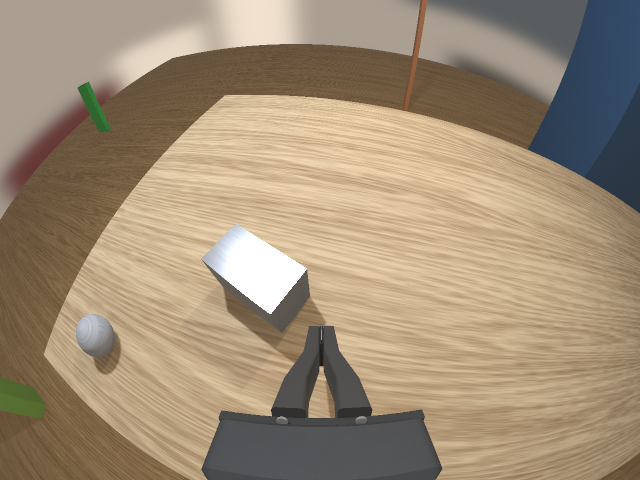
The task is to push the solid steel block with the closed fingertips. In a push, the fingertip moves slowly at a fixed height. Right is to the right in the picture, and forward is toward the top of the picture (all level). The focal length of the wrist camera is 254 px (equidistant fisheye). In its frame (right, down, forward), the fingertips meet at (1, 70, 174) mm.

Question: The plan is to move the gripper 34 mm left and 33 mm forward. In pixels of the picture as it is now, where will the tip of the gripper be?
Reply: (277, 295)

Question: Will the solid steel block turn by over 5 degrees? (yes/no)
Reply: no

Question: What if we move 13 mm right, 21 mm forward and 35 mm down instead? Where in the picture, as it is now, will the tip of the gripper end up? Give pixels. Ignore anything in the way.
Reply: (335, 322)

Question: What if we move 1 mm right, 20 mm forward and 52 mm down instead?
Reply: (322, 328)

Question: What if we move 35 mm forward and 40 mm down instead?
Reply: (321, 309)

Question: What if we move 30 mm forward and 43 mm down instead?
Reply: (321, 315)
